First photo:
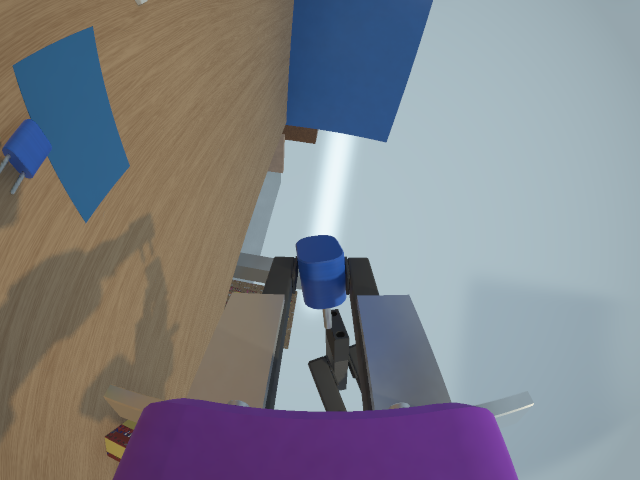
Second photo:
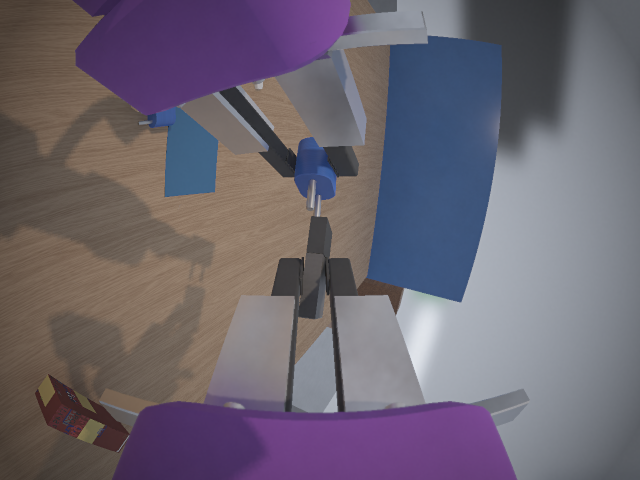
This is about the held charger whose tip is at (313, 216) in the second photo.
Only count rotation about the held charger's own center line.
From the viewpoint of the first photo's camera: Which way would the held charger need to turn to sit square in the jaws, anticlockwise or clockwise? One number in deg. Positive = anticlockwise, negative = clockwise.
-9
